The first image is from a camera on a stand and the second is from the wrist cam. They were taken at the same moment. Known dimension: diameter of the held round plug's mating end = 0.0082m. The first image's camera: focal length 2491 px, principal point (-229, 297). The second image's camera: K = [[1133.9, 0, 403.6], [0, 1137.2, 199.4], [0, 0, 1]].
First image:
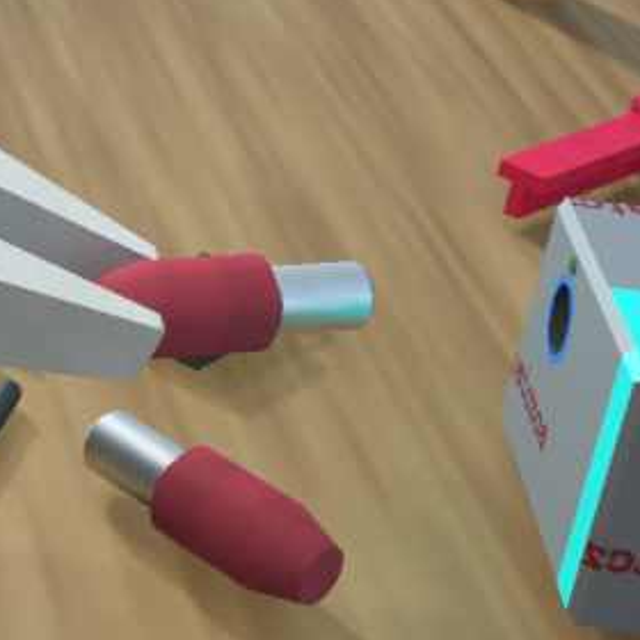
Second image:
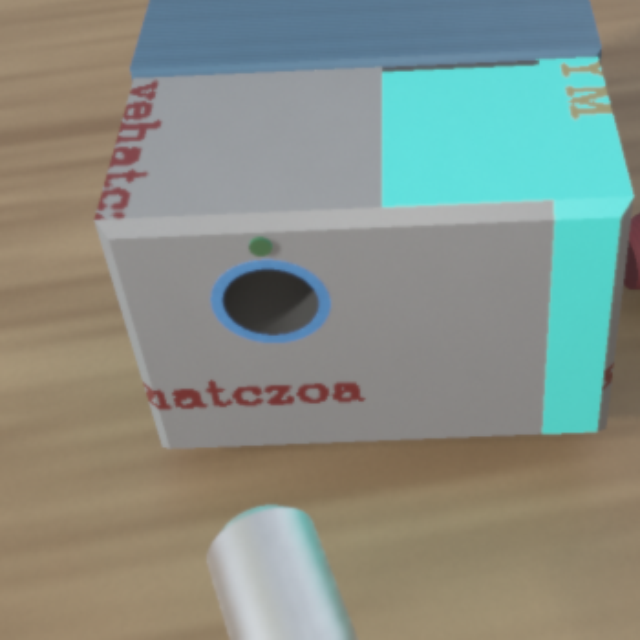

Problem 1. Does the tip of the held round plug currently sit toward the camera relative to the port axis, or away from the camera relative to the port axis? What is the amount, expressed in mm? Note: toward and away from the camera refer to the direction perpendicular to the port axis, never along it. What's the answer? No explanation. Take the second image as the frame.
0 mm
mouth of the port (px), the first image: (559, 319)
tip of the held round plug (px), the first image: (363, 295)
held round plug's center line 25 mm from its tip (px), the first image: (171, 307)
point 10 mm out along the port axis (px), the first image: (475, 308)
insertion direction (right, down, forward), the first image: [0.99, 0.13, -0.04]
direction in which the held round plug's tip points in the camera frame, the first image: [0.96, -0.06, 0.27]
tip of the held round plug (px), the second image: (256, 530)
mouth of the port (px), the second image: (270, 302)
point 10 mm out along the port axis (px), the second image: (262, 389)
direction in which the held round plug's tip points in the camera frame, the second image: [-0.37, -0.61, 0.70]
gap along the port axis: 24 mm
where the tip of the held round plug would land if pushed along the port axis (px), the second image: (277, 301)
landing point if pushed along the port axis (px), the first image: (561, 320)
